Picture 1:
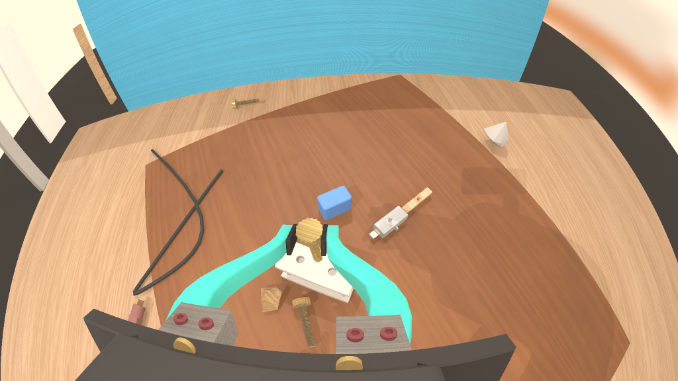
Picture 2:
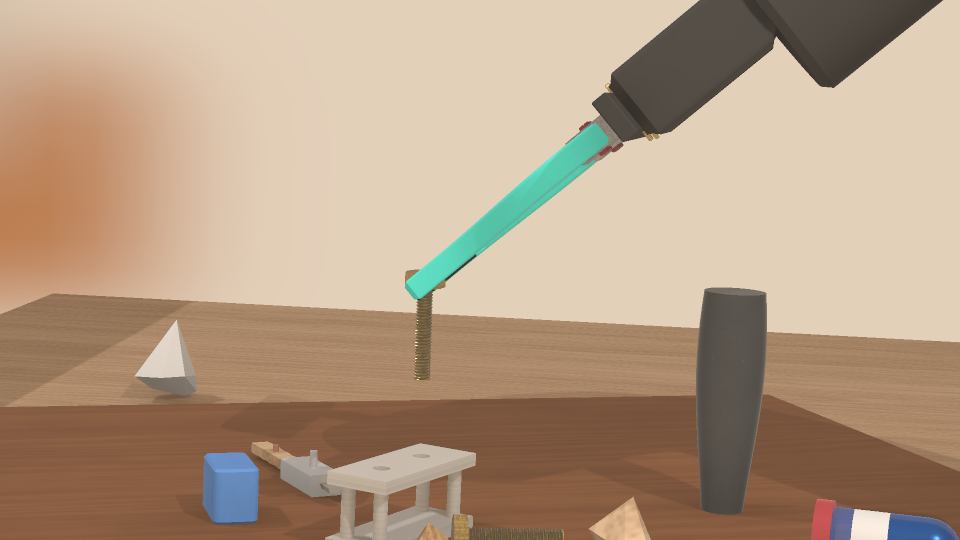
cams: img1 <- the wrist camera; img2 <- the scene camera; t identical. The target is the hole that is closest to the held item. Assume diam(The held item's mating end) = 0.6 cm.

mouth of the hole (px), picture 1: [332, 271]
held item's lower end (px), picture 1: [318, 258]
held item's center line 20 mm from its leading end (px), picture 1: [313, 245]
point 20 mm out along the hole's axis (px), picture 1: [331, 262]
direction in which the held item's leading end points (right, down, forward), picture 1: [0.05, 0.58, 0.81]
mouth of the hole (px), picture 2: [421, 455]
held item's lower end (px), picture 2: [422, 379]
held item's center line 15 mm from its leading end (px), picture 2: [423, 338]
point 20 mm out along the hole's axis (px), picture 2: [423, 402]
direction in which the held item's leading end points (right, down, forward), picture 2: [-0.04, 0.99, 0.15]
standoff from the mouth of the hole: 30 mm
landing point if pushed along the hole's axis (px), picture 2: [418, 460]
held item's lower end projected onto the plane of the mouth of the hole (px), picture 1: [321, 272]

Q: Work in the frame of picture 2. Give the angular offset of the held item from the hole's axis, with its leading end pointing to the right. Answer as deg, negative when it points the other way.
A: +1

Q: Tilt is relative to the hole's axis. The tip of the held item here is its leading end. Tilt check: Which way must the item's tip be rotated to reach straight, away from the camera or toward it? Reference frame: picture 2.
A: The tip must be rotated 2° toward the camera.

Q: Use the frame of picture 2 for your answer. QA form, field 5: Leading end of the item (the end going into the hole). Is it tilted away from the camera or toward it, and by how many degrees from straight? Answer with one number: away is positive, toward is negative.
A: 2°

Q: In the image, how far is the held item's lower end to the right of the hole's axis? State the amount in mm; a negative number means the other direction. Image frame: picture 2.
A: -1

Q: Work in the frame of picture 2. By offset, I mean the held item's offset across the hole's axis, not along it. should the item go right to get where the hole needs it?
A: yes

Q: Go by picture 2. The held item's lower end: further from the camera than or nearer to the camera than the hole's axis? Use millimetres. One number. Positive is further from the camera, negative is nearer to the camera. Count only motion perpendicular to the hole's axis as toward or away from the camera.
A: -8

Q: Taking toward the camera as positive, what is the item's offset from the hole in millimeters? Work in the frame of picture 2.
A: 8 mm

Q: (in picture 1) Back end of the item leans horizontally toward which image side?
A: Left
